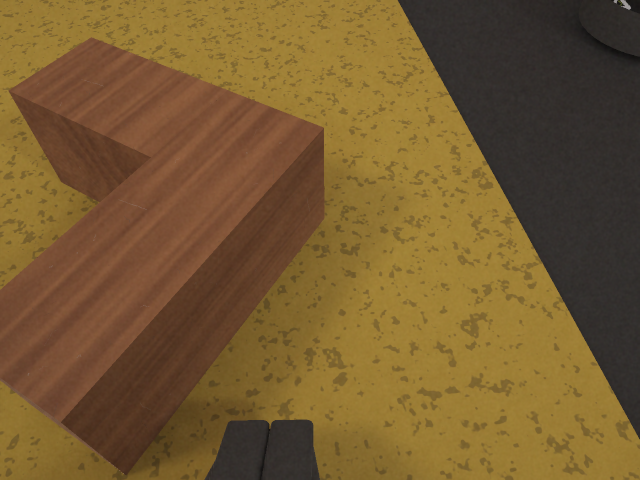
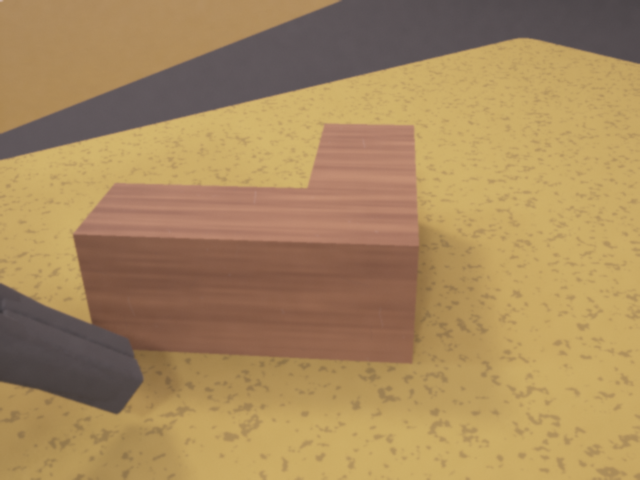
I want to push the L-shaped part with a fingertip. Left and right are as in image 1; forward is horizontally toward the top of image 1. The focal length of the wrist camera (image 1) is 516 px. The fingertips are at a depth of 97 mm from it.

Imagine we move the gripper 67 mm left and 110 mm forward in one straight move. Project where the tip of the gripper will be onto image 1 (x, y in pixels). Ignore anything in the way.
(80, 87)

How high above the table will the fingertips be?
13 mm

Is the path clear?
No.
